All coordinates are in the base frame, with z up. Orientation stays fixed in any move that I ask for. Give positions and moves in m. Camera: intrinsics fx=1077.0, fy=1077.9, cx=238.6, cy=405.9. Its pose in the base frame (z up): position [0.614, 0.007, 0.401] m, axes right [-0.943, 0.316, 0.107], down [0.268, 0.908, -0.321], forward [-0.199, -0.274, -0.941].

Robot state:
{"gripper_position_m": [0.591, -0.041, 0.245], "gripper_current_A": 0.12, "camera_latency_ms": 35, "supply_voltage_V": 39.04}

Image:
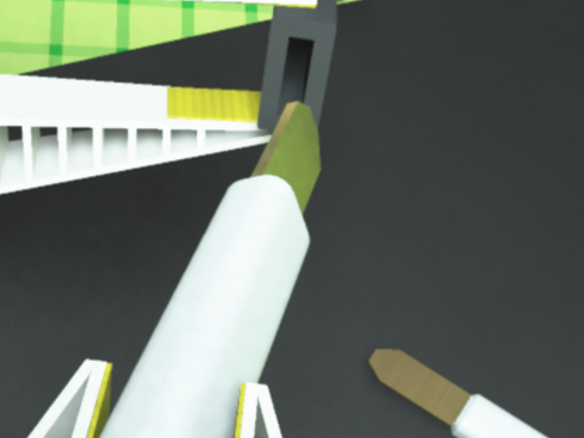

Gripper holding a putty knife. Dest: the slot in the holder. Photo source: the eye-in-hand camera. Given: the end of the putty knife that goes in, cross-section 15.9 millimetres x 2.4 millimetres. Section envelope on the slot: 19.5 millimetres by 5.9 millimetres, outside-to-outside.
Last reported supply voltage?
39.04 V
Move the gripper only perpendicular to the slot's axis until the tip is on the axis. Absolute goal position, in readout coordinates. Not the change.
[0.595, -0.043, 0.244]
